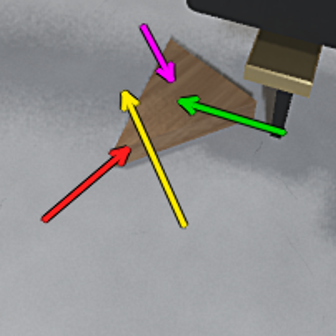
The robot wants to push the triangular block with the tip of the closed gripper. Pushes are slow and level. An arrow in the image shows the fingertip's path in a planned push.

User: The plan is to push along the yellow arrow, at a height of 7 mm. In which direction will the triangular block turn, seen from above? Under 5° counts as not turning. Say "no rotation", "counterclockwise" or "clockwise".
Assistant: clockwise
